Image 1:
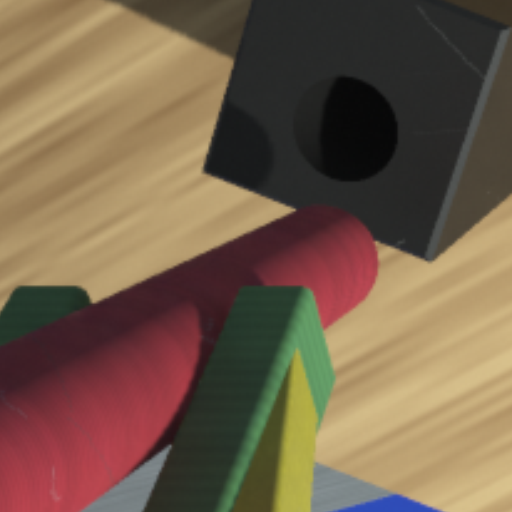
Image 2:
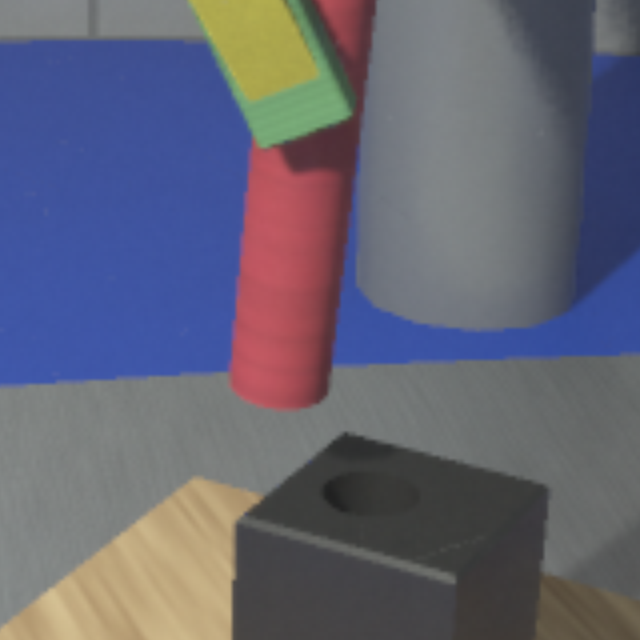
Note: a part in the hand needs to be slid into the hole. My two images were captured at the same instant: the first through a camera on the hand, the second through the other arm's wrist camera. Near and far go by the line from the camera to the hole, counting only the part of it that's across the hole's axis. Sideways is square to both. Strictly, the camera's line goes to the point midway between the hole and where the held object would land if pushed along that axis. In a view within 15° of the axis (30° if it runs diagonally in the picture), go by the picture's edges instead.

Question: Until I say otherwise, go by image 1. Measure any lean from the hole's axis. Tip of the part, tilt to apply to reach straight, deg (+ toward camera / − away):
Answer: 6°

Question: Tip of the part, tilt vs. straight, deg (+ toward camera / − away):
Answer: -6°

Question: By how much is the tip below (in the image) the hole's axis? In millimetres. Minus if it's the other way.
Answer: +12.2

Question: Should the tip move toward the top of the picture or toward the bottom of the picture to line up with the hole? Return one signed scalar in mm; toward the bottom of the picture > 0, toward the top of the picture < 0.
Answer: -12.2
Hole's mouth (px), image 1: [345, 129]
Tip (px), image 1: [322, 260]
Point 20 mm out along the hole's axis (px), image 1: [281, 160]
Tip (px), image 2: [279, 384]
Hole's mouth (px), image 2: [371, 493]
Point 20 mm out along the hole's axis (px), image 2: [377, 360]
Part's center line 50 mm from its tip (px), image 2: [317, 32]
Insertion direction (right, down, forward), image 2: [-0.02, 0.81, 0.58]
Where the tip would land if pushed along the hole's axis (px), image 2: [276, 494]
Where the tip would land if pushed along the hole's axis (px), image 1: [370, 227]
